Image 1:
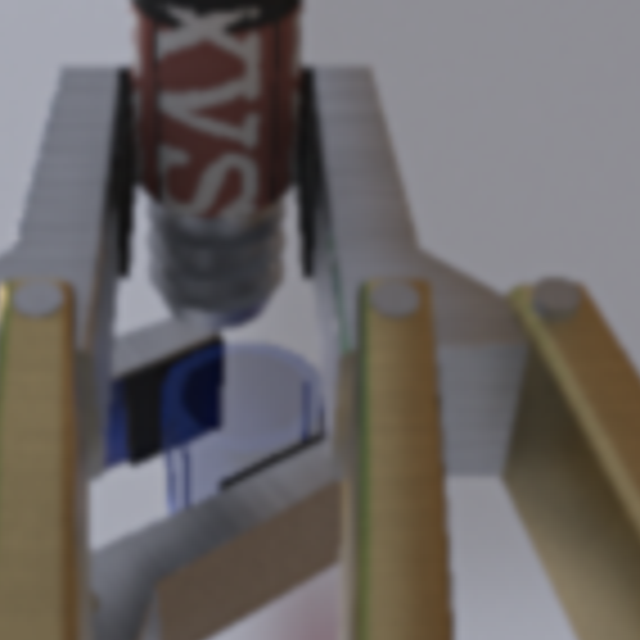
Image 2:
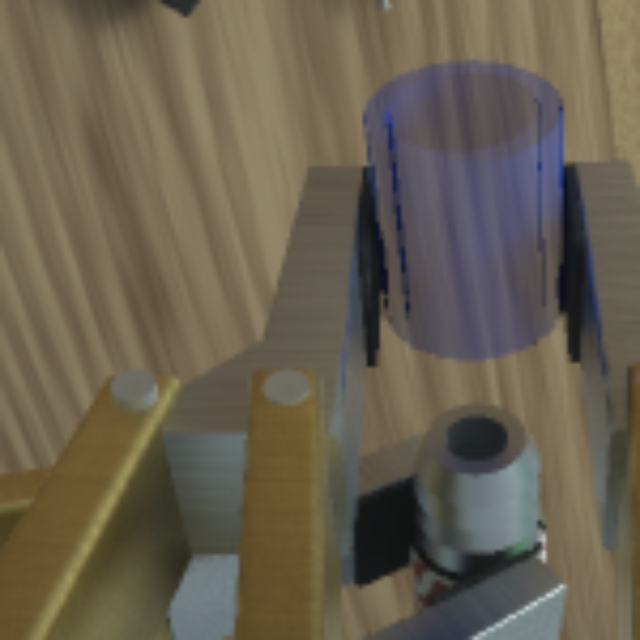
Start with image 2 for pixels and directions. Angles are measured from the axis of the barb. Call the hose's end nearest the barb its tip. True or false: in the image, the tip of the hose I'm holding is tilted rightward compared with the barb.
True
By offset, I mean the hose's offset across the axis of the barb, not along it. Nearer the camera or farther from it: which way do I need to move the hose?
Nearer the camera.
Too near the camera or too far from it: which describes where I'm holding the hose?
Too far from it.
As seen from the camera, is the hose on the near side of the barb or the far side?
far
